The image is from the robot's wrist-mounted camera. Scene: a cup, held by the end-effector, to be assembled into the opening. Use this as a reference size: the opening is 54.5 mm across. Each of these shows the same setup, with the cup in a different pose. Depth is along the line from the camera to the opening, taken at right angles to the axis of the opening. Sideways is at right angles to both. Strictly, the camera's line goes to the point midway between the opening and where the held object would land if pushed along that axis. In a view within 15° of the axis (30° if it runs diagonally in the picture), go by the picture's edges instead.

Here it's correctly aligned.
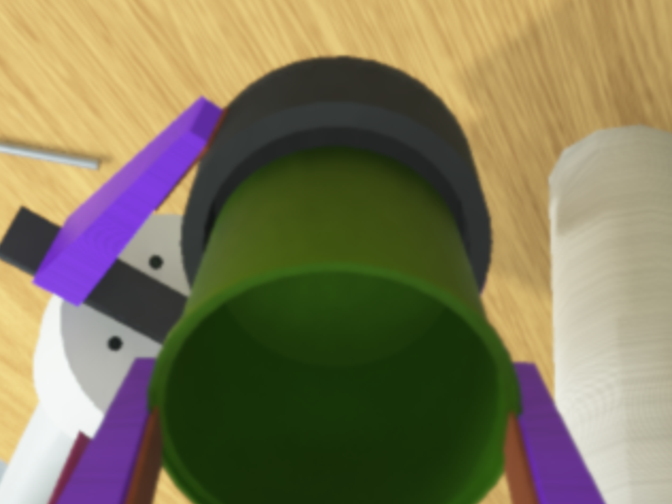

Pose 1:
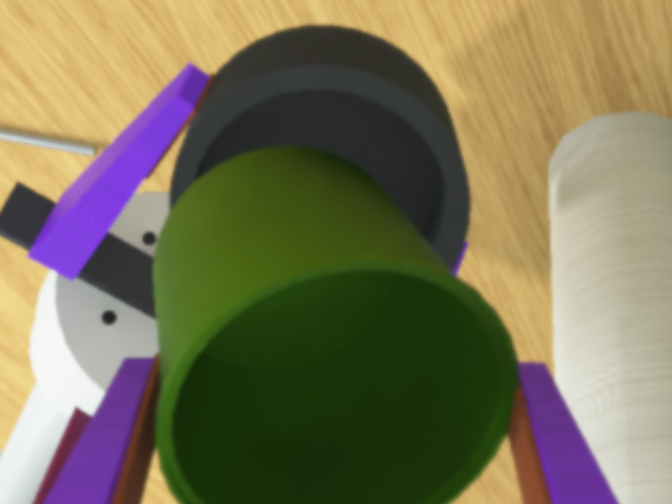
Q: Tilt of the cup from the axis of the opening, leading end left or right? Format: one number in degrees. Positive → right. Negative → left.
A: -14
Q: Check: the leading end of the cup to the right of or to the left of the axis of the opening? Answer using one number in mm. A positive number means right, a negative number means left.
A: -7
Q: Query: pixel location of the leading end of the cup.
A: (281, 266)
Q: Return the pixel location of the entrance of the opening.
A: (319, 216)
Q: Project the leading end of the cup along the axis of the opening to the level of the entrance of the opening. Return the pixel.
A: (285, 230)

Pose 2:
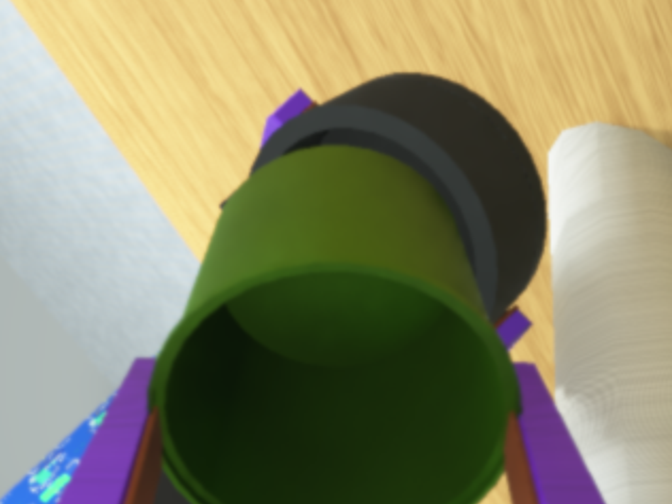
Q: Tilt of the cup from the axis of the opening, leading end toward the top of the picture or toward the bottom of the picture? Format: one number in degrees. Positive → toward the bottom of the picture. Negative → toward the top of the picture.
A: -23
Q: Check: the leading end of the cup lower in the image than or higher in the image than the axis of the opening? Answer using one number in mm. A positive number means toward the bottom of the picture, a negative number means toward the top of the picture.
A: -1
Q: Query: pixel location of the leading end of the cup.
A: (335, 265)
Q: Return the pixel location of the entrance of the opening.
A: (360, 252)
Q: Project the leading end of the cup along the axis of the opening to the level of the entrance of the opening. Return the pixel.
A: (375, 236)
